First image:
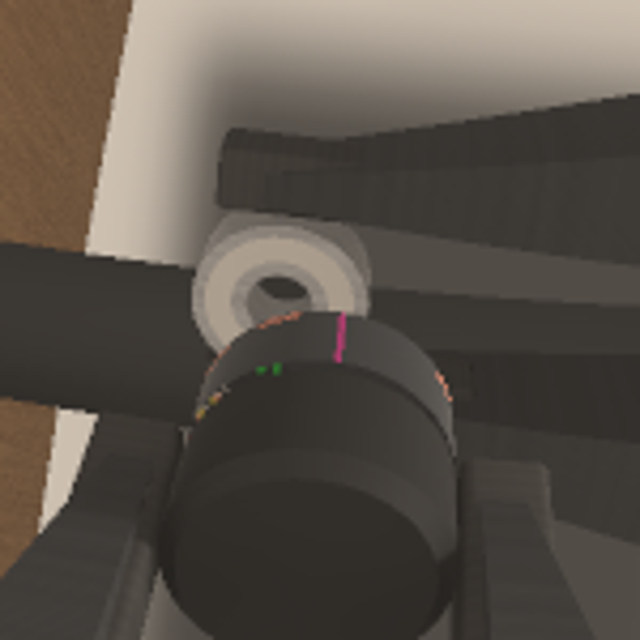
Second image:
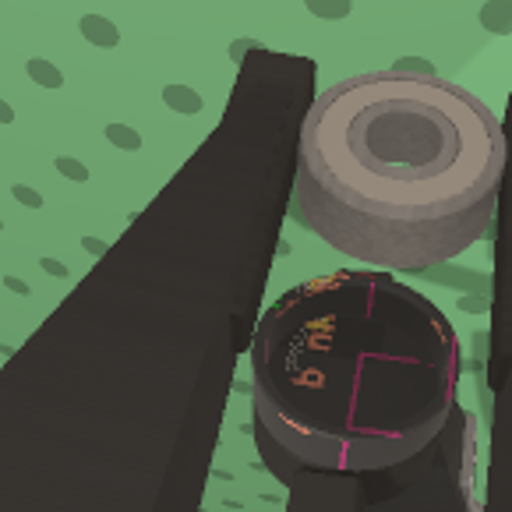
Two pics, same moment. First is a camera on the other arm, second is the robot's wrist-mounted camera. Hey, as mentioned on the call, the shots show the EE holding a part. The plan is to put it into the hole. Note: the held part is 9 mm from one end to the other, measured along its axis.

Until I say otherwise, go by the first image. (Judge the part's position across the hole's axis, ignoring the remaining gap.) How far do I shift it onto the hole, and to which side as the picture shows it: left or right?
7.2 mm to the right
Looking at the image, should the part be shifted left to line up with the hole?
No
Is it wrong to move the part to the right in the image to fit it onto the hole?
No
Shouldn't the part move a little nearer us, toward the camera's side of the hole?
Yes
